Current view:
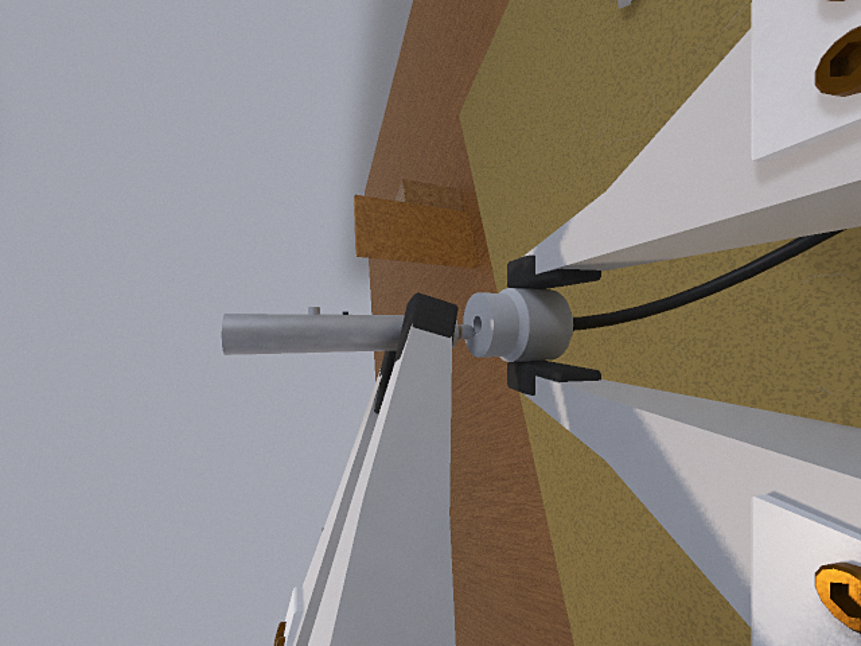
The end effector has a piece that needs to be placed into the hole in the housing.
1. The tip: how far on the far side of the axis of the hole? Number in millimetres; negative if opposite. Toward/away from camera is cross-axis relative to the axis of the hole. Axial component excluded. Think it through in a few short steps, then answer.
Tip at (472, 331), hole at (477, 325)
Gap along the axis ≈ 0.1 mm
Pushed straight in, it lands at (473, 331)
Its miss has a component of 3.7 px away from the camera
Scale that way ≈ 1.72 px/mm
Offset = 3.7 / 1.72 = 2.2 mm
Answer: +2.2
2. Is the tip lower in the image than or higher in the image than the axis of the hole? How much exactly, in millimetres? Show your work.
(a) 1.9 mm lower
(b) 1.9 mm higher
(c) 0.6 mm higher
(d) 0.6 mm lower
Tip at (472, 331), hole at (477, 325)
Gap along the axis ≈ 0.1 mm
Pushed straight in, it lands at (473, 331)
Its miss has a component of 6.9 px down in the image
Scale that way ≈ 3.71 px/mm
Offset = 6.9 / 3.71 = 1.9 mm
Answer: a
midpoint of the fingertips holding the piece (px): (421, 315)
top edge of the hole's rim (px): (477, 315)
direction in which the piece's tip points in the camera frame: [0.94, 0.00, 0.35]
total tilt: 0°
